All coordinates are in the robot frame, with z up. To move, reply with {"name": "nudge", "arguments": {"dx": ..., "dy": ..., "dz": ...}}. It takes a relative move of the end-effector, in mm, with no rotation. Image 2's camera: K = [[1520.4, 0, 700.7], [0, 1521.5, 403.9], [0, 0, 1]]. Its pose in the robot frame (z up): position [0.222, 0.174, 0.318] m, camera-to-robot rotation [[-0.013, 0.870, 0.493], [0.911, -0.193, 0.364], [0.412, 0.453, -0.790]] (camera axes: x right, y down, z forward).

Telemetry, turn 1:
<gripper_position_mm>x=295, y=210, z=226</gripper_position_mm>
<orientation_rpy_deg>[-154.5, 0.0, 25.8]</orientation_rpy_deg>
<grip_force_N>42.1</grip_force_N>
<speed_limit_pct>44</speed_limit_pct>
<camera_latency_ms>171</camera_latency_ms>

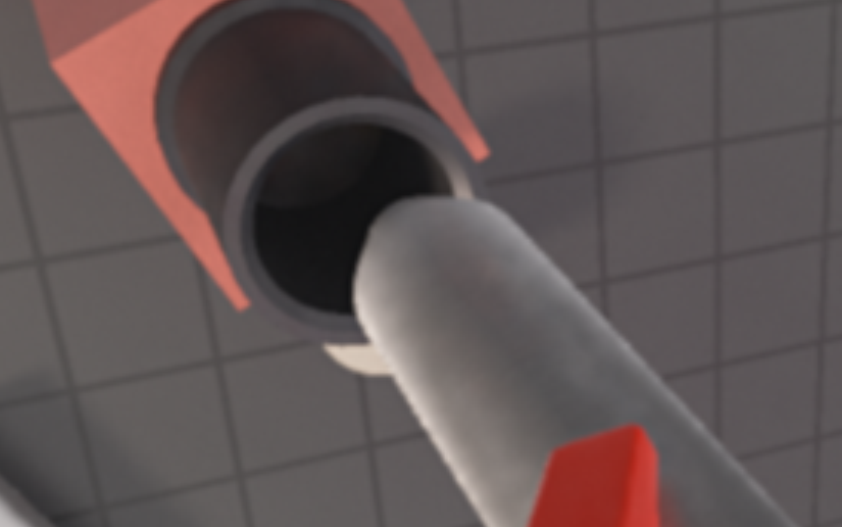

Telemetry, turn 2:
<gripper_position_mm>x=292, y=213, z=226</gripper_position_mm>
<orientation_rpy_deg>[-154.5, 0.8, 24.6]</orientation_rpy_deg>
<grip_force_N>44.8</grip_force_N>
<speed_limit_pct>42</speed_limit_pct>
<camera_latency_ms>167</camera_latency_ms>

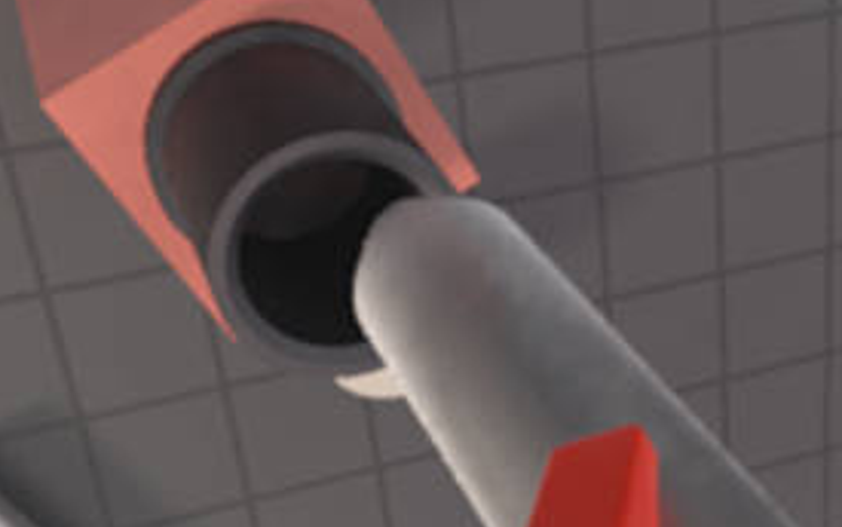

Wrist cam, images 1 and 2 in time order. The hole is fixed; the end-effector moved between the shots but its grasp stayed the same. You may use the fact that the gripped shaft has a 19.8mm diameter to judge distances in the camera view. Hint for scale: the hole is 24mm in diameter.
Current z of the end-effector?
226 mm
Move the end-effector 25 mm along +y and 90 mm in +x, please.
{"name": "nudge", "arguments": {"dx": 90, "dy": 25, "dz": 0}}
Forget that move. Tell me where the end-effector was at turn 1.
x=295, y=210, z=226
